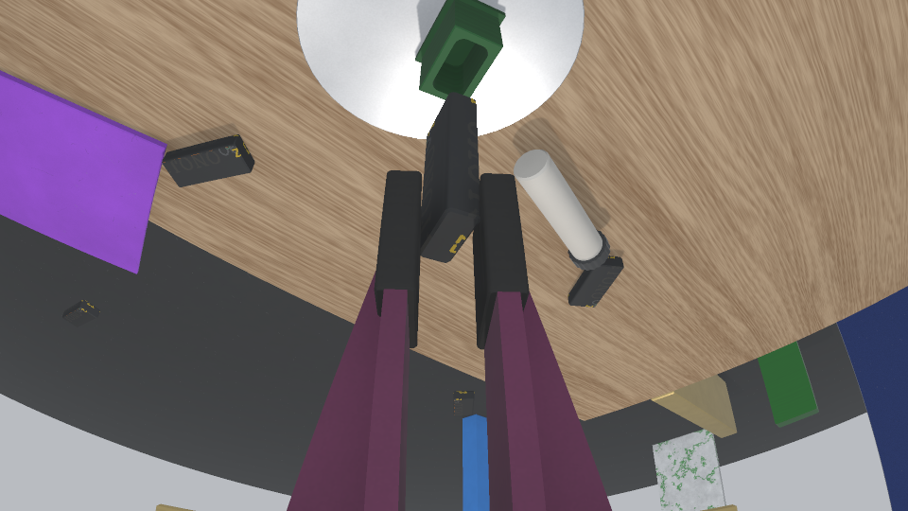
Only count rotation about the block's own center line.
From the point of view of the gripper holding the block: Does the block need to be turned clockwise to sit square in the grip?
No

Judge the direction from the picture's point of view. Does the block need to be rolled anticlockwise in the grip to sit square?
Yes

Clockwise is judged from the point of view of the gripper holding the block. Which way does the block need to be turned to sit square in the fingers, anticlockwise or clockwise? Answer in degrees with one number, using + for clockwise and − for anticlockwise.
-21

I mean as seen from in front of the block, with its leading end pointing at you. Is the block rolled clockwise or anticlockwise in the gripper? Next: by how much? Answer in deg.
21° anticlockwise
